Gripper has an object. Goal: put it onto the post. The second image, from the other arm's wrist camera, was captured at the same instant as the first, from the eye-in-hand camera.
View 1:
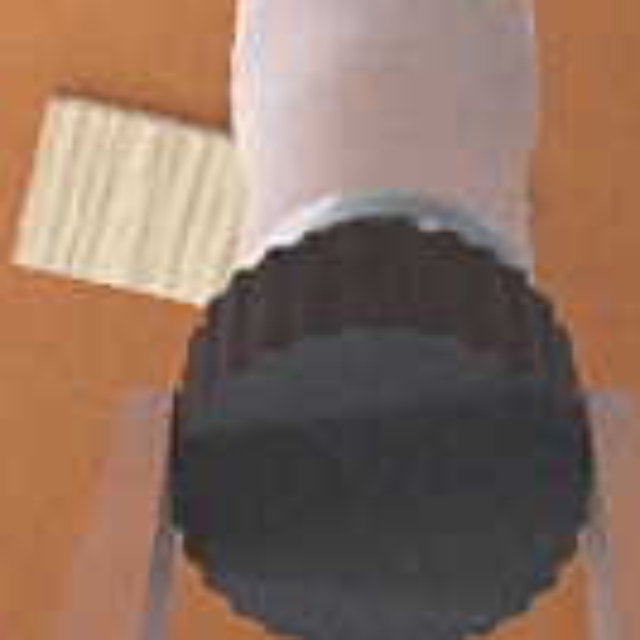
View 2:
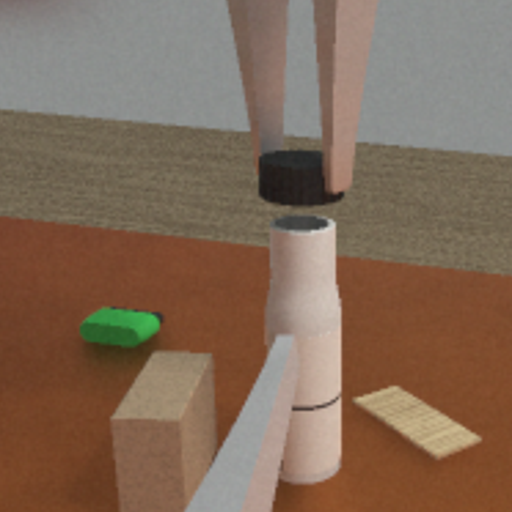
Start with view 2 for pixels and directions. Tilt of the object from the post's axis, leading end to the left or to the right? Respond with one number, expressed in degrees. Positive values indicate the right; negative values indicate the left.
0
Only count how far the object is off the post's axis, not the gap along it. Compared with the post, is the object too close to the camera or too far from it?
Too close
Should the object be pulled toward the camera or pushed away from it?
pushed
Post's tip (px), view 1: (386,317)
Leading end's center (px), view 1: (379,388)
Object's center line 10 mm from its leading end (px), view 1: (380,472)
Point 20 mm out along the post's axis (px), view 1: (387,476)
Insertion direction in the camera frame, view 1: [0.00, -0.55, 0.84]
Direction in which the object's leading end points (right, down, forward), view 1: [0.00, -0.55, 0.83]
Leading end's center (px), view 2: (302,195)
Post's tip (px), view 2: (302,223)
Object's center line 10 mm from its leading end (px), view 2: (301,167)
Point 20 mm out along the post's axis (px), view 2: (301,167)
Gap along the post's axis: 10.3 mm
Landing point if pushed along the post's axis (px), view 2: (302,223)
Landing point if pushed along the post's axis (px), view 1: (379,310)
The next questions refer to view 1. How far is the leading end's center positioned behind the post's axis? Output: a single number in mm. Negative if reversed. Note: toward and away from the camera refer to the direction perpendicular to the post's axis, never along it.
-0.6
